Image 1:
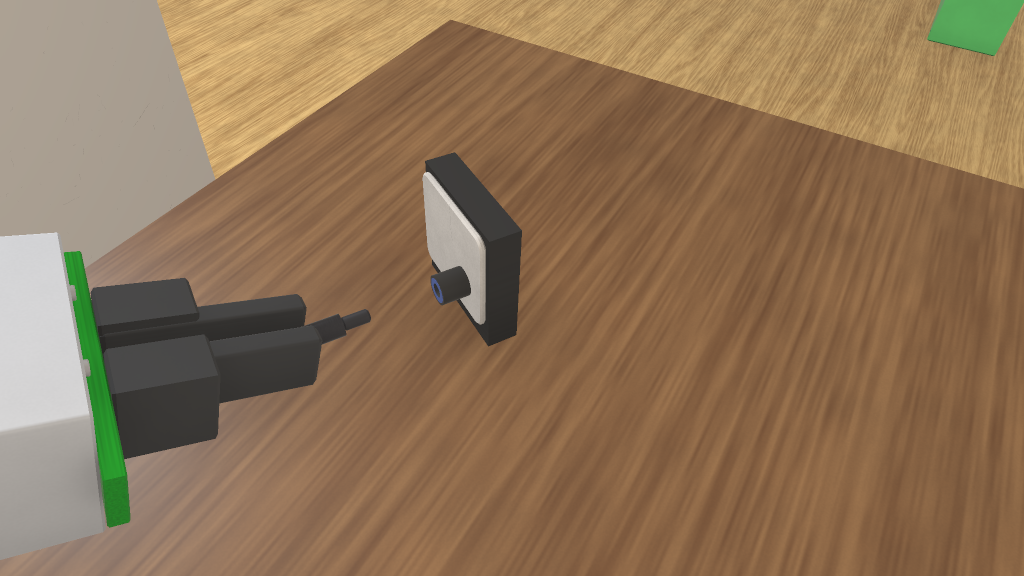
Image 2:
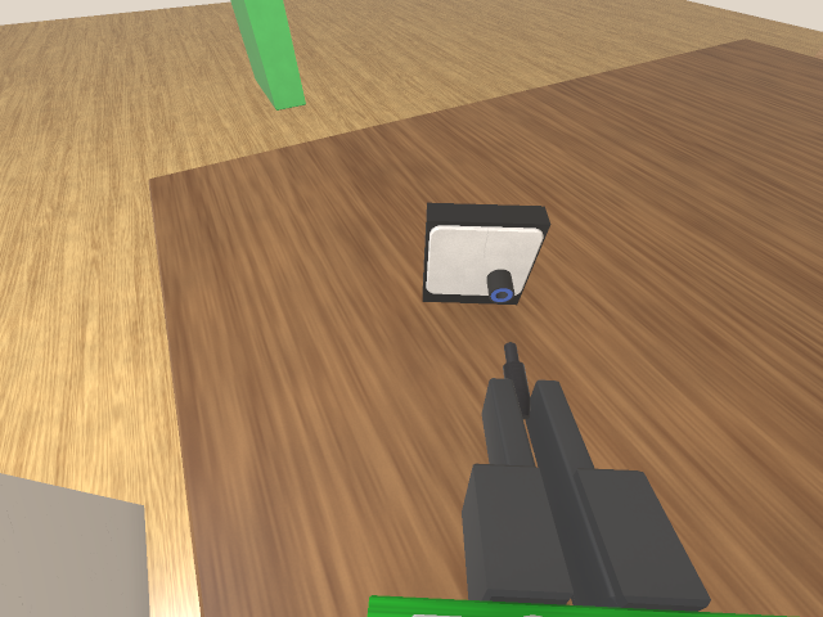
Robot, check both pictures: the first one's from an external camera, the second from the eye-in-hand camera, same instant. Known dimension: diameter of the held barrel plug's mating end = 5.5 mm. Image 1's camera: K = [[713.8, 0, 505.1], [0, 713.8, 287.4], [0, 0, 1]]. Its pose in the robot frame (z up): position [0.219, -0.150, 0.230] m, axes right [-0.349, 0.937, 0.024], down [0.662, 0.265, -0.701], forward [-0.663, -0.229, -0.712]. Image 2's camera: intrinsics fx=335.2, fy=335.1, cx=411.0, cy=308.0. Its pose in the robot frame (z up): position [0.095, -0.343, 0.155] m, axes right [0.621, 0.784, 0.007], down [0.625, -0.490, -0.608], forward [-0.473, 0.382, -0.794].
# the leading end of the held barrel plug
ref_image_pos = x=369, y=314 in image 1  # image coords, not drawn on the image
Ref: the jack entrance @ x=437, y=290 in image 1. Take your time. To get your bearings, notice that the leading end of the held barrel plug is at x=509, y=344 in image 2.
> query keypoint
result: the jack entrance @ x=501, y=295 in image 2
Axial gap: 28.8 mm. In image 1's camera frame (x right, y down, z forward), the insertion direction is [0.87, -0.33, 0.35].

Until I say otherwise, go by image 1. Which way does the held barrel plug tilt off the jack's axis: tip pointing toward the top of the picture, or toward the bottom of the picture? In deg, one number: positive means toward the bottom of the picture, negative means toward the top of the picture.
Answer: 0
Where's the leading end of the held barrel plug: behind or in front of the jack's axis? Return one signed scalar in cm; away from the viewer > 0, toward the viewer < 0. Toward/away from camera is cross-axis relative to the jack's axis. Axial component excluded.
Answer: -0.01
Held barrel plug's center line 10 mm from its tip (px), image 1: x=344, y=323
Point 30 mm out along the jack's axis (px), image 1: x=366, y=316
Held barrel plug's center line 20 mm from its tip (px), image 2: x=516, y=385
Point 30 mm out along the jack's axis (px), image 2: x=510, y=346
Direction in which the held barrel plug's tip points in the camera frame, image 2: [0.04, -0.79, 0.61]
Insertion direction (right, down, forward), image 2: [0.04, -0.79, 0.61]
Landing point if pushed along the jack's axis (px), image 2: x=501, y=295
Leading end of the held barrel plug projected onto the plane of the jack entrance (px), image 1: x=437, y=290
